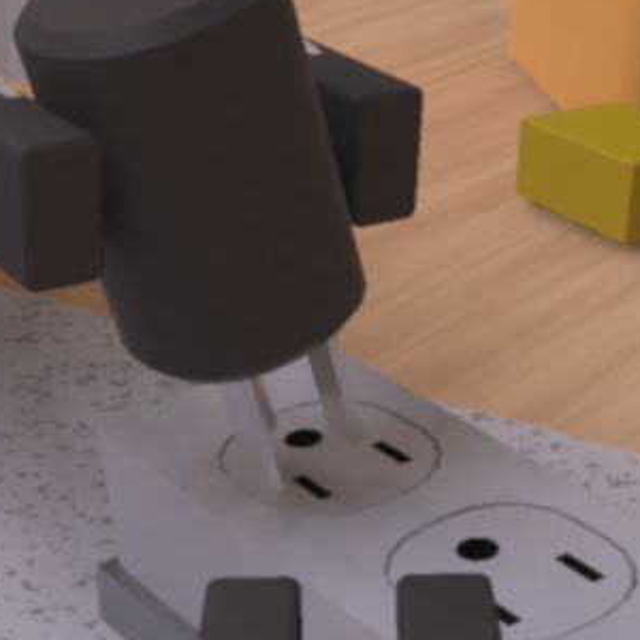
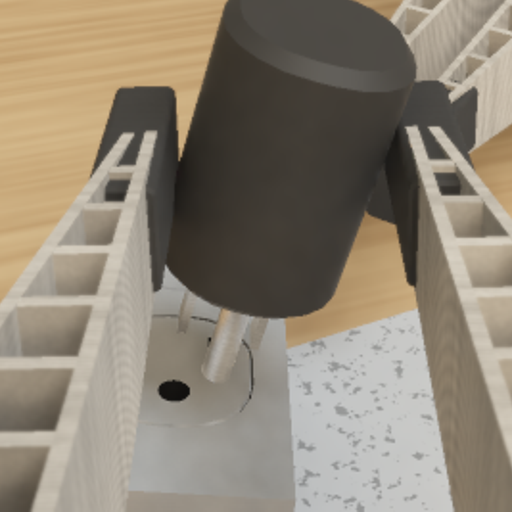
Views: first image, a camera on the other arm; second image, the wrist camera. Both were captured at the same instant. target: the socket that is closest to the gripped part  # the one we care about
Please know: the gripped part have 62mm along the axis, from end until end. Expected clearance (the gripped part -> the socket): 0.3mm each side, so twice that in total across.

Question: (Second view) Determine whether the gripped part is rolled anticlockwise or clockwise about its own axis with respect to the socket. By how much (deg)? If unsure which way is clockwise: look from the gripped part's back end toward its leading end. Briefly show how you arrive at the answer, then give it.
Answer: Across its leading end, its midline runs from (175, 341) to (257, 359)
Matched to the socket, that would run from (175, 342) to (257, 358)
So it's rolled about 2° clockwise
Answer: clockwise, 2 degrees

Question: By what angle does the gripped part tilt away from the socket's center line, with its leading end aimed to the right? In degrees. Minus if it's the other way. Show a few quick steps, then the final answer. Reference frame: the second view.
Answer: Leading end at (216, 350)
50 mm back along its center line: (300, 96)
If it were straight, that would be at (245, 82)
The difference has a component of 55.8 px to the right
At about 6.65 px/mm, that's 55.8 / 6.65 = 8.4 mm
Its back end leans asin(8.4 / 50) = 10° that way, so its leading end points to the left
Answer: -10

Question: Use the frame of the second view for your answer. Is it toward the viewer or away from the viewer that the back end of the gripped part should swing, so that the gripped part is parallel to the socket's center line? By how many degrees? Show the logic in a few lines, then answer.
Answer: If it were straight, the gripped part would be seen about 52° from end-on
It's seen about 51° from end-on
Its back end leans 52 - 51 = 1° toward the viewer, so its leading end points away from the viewer
Answer: away, 1 degree
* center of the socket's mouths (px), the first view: (329, 454)
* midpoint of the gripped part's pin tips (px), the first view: (285, 445)
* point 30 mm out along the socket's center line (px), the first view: (310, 242)
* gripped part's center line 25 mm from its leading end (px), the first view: (233, 276)
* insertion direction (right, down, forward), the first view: [0.07, 0.84, 0.53]
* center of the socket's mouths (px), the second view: (175, 367)
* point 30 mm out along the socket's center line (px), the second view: (189, 215)
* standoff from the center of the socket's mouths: 4.1 mm
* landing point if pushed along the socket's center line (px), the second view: (214, 370)
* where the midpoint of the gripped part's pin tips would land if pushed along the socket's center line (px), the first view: (287, 472)

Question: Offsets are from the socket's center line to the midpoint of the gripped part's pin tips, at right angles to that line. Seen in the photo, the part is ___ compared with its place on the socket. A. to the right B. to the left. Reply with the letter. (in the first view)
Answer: B
